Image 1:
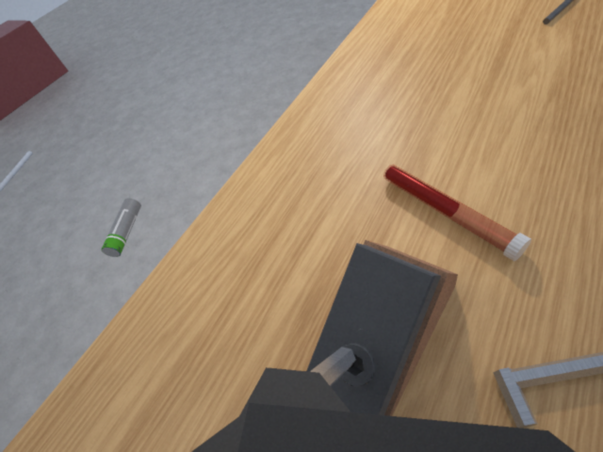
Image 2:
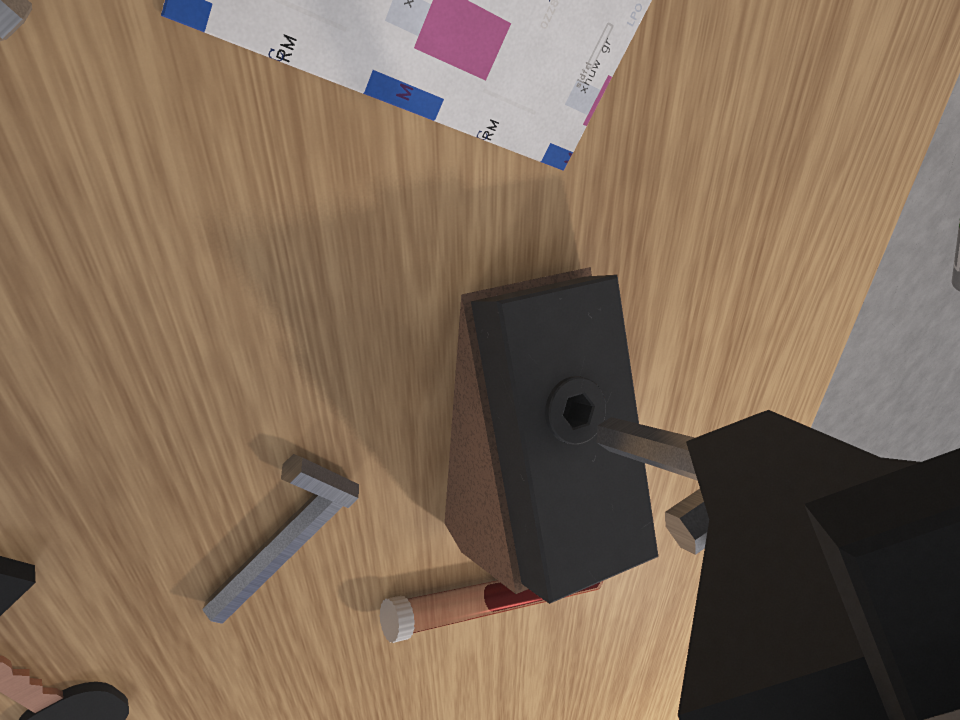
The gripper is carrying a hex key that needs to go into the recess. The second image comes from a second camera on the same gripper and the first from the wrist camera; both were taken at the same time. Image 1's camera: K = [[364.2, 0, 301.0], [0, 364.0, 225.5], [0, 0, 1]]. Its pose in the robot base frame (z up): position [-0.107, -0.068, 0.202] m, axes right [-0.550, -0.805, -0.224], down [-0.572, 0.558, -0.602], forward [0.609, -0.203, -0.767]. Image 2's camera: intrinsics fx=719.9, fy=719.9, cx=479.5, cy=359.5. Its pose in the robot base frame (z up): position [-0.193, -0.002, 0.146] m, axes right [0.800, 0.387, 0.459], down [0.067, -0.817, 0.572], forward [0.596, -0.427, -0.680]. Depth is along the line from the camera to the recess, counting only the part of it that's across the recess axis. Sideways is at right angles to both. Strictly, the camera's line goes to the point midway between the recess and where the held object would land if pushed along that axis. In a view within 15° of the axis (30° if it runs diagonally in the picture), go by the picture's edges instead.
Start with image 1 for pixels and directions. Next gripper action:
Swing the hex key's tail end 6° up in the image, pivoting on its tip. Turn it 15° clockwise, as seen from its tail end. Shift the hex key 0.44 cm down in the image and 0.31 cm farther from the camera. Then guide it straight in.

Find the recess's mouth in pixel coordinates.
(353, 365)

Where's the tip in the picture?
(346, 356)

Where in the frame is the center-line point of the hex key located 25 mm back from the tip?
(324, 375)

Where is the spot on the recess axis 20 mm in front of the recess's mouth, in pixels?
(335, 375)

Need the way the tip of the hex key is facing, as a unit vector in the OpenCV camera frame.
[0.42, 0.05, 0.91]

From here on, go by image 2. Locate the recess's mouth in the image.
(578, 411)

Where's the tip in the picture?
(609, 433)

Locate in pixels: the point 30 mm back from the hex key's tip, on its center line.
(678, 453)

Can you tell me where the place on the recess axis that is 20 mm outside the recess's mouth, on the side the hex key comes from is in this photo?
(624, 422)

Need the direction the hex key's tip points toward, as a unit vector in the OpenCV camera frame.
[-0.33, -0.05, 0.94]

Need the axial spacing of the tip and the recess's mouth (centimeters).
1.02 cm

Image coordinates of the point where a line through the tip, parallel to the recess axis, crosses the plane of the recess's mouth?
(586, 427)

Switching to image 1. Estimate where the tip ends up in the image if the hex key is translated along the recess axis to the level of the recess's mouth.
(354, 352)
